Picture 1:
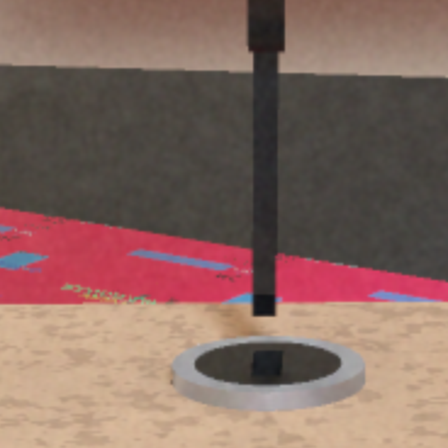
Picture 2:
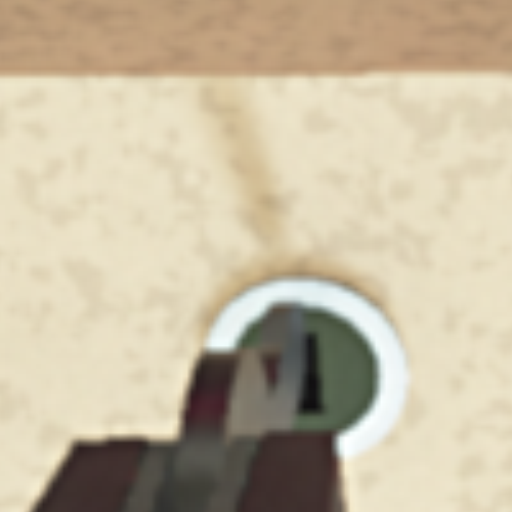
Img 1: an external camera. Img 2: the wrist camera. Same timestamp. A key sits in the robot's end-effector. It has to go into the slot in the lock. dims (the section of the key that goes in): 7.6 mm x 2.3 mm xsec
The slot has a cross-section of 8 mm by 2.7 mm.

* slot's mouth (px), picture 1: (267,363)
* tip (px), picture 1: (264,313)
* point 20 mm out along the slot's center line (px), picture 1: (263,154)
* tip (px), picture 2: (289,313)
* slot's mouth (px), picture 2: (305,373)
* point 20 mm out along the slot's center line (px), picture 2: (276,481)
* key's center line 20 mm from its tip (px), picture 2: (264,418)
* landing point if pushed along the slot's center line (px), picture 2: (293,300)
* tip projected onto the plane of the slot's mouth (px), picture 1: (264,341)
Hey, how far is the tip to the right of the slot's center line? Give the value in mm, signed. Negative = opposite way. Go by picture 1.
0
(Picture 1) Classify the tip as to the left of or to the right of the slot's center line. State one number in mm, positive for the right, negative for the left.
0
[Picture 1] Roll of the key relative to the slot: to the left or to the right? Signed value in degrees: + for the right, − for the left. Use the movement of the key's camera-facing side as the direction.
+1
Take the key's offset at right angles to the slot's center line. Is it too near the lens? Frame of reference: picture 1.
No
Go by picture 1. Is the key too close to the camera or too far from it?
Too far
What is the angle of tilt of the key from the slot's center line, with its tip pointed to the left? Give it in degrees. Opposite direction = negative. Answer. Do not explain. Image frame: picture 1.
+1
